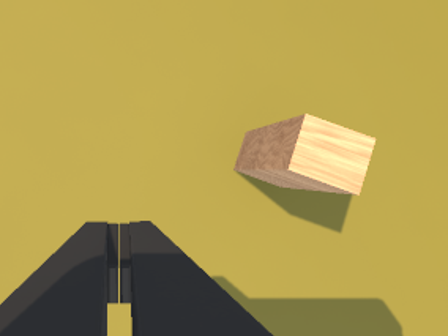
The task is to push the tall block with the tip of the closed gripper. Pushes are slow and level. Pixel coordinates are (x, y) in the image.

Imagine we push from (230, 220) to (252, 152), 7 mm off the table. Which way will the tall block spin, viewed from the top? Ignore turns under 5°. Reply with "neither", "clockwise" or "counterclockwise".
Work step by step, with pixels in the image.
In the image, it goes mostly up.
The center of mass is at (291, 157). Projected to the push's height, it's at (266, 159).
The push's line passes left of the center of mass.
Pushing up, left of the center of mass, turns it clockwise.
Answer: clockwise
